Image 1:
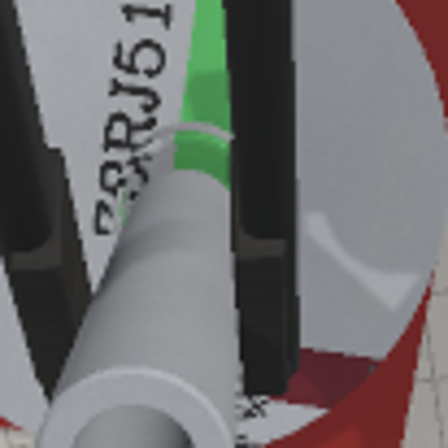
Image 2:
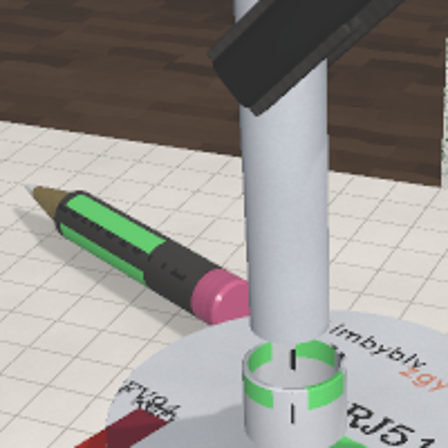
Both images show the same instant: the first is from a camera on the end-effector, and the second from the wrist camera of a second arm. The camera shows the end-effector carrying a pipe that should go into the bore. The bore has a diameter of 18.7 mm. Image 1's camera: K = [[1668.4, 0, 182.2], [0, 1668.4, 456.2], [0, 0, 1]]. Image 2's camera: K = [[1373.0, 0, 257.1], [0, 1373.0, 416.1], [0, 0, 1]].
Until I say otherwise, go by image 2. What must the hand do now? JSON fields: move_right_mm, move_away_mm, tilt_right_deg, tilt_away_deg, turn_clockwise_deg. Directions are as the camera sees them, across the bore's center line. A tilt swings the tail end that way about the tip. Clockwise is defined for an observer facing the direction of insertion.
{"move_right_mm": 0.7, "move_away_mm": -0.4, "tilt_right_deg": 0, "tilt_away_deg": 0, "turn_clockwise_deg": 0}

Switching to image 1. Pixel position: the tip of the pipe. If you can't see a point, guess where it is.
(184, 227)

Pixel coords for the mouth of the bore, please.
(186, 211)

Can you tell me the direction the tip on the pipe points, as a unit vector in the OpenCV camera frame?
[0.04, -0.31, 0.95]

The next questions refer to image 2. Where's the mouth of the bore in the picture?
(294, 361)

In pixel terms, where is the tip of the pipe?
(289, 323)

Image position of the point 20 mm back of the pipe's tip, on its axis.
(287, 231)

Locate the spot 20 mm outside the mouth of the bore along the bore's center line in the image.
(292, 273)

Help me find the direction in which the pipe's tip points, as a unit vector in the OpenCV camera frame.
[0.04, 0.83, 0.56]

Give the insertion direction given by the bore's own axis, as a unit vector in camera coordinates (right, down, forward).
[0.03, 0.82, 0.57]

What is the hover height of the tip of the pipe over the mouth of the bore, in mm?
8.7

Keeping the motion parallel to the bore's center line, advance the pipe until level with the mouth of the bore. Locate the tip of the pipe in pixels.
(290, 360)

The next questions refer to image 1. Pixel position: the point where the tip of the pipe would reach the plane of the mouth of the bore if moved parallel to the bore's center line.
(187, 217)

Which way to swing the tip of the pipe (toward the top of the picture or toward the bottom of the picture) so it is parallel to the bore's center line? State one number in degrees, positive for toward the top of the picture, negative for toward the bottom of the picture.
0
